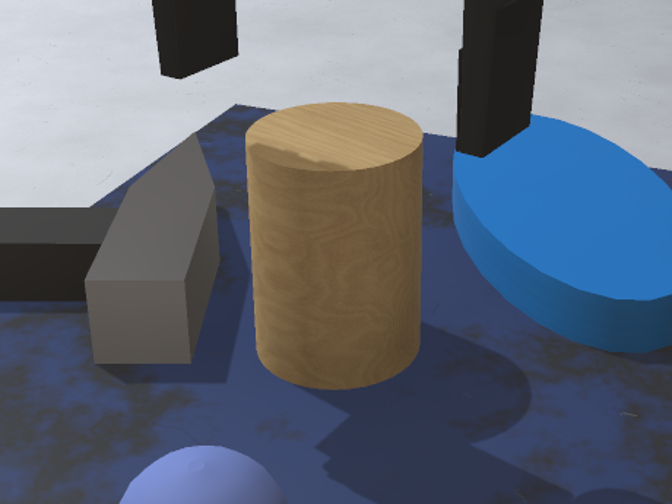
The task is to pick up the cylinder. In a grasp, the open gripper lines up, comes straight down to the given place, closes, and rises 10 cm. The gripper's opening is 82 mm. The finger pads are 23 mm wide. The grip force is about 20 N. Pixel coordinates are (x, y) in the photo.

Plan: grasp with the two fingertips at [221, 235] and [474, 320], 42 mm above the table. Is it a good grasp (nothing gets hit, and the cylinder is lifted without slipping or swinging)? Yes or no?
No
